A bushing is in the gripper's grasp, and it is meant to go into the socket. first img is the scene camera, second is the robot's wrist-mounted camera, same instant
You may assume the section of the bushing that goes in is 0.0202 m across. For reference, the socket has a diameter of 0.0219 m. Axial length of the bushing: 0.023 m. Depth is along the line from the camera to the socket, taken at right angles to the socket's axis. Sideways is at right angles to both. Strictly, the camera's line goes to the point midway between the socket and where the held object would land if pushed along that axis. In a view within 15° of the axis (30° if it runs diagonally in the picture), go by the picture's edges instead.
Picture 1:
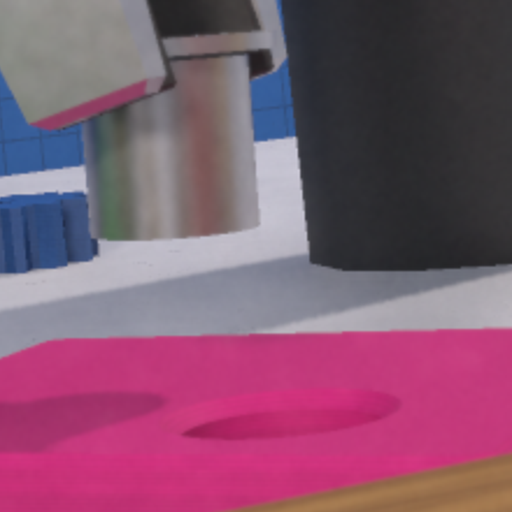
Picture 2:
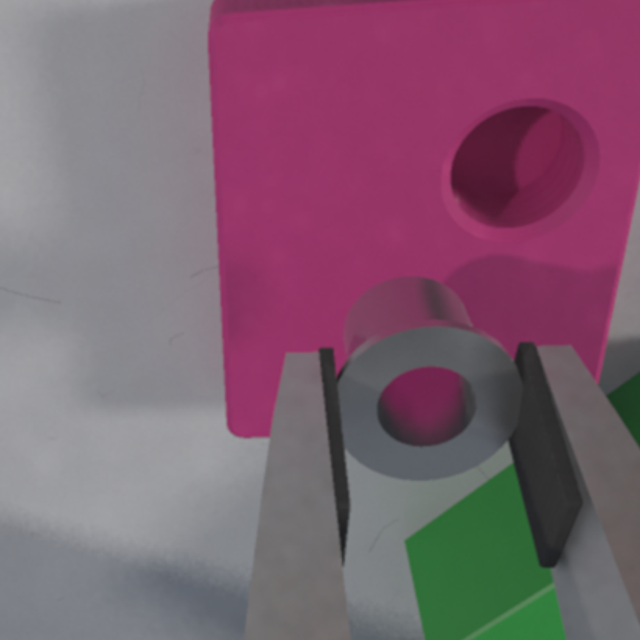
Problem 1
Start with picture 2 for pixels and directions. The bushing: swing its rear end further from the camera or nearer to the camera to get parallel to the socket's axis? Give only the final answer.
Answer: further
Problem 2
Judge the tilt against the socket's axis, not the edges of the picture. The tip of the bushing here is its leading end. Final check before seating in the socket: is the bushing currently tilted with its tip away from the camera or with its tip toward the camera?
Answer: It is tilted with its tip 2° away from the camera.
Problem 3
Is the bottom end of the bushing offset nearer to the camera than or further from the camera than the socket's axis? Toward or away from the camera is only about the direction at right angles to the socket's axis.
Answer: further
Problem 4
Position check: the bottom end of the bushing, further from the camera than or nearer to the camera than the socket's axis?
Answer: further
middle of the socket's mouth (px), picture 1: (279, 412)
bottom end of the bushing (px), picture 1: (175, 230)
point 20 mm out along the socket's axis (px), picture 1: (260, 225)
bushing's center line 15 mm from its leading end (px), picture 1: (165, 105)
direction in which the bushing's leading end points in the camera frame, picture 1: [0.08, 1.00, 0.02]
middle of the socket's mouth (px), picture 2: (519, 173)
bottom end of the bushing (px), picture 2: (405, 330)
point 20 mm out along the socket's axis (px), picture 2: (551, 223)
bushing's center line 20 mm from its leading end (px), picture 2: (423, 396)
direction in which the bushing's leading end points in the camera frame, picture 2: [0.09, -0.53, 0.84]
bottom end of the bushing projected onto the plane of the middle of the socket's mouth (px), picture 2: (391, 280)
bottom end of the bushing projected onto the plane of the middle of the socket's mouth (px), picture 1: (190, 377)
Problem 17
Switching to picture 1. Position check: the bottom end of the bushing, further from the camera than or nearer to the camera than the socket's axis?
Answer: further
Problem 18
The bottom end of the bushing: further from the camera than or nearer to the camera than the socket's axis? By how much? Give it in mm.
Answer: further, 26 mm
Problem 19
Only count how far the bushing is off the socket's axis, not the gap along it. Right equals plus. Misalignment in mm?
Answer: -10 mm
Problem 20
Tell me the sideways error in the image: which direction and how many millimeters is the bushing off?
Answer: Left, 10 mm
